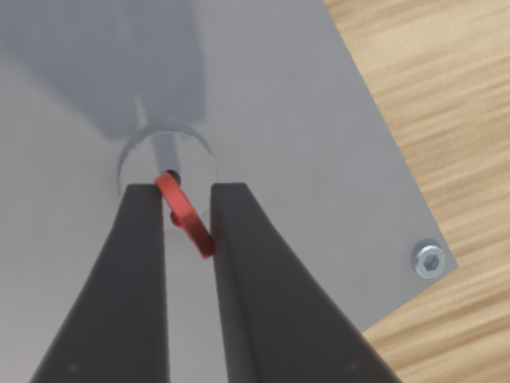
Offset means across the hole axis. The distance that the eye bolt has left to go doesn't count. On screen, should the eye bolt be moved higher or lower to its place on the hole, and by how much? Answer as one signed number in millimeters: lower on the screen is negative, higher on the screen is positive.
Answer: +4 mm

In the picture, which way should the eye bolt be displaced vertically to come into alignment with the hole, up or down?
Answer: Up

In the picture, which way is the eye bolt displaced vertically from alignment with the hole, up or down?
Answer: Down

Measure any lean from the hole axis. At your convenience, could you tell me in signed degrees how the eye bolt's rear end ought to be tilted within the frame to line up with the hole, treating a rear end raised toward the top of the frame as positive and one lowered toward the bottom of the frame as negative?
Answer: -14°

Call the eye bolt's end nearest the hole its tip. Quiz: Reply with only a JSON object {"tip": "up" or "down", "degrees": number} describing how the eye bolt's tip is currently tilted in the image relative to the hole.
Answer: {"tip": "down", "degrees": 14}

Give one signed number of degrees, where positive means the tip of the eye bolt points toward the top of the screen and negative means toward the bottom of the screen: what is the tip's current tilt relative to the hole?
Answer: -14

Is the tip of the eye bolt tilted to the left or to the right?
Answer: The tip is tilted to the right.
